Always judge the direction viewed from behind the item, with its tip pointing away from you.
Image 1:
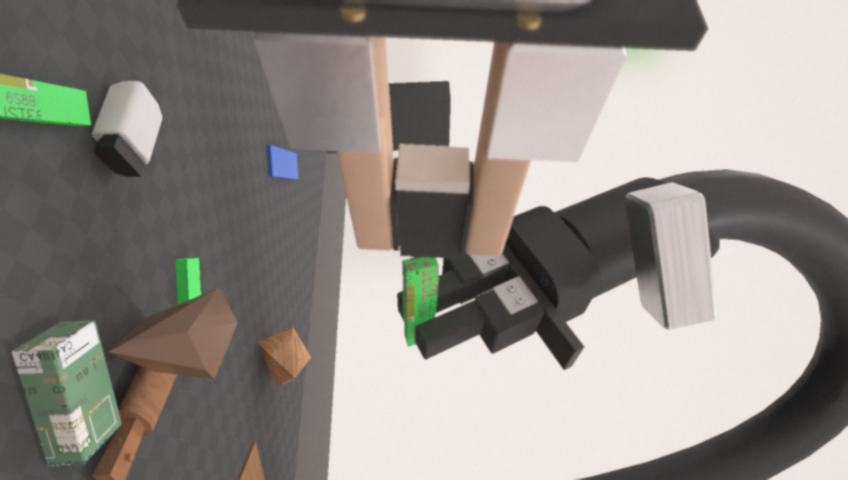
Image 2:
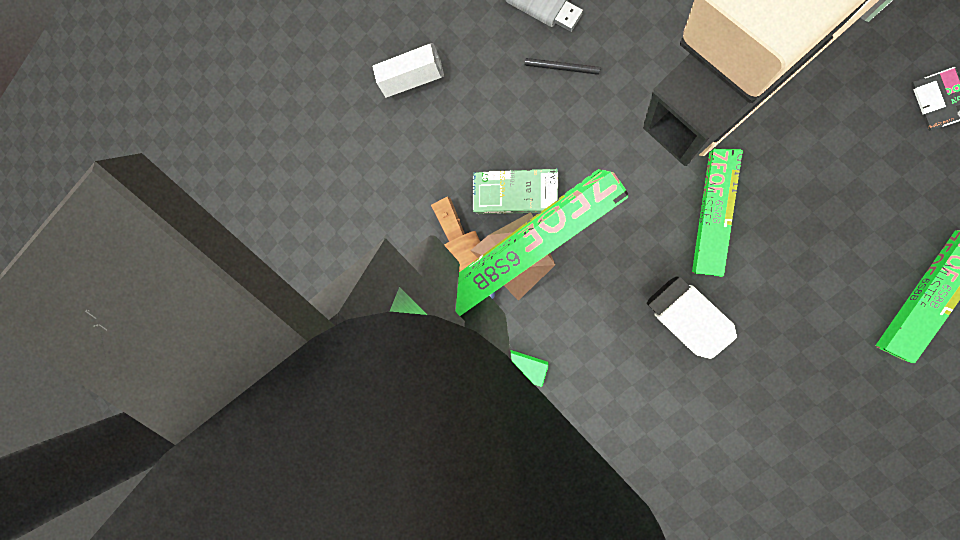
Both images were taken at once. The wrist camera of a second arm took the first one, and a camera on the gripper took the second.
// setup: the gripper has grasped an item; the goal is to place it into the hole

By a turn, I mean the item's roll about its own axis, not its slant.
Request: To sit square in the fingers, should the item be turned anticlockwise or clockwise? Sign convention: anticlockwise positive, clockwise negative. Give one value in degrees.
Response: -9
